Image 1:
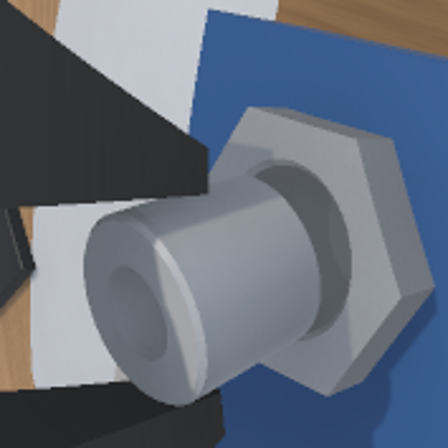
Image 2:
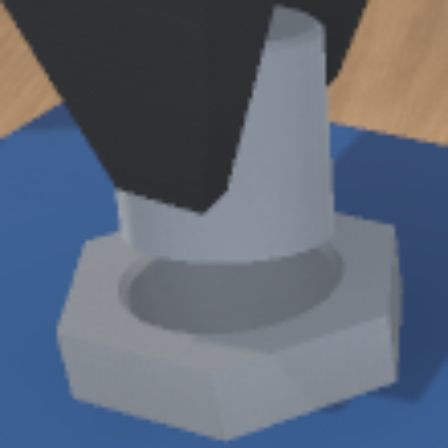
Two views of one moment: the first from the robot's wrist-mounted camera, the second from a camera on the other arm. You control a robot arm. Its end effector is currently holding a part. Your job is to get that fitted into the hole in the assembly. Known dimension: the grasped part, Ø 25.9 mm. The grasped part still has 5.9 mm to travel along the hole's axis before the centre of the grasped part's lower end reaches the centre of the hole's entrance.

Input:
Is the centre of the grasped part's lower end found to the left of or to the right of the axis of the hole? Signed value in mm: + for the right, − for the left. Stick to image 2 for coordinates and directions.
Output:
0.8

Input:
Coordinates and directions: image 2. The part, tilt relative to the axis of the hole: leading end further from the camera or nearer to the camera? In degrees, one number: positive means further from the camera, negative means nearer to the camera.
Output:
-9

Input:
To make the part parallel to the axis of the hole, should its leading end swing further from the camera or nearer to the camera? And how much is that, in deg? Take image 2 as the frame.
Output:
Further, 9°

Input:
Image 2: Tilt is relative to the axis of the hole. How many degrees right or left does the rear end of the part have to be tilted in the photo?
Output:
5° left.

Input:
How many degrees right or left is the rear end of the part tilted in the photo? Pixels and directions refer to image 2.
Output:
5° right.
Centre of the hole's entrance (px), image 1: [282, 250]
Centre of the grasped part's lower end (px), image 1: [255, 261]
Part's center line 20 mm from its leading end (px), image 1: [157, 304]
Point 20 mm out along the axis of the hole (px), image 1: [187, 266]
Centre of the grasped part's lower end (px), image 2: [229, 229]
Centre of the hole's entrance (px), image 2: [231, 276]
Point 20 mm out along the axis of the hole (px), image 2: [202, 120]
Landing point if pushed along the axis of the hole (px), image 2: [237, 273]
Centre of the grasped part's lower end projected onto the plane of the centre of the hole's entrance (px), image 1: [281, 256]
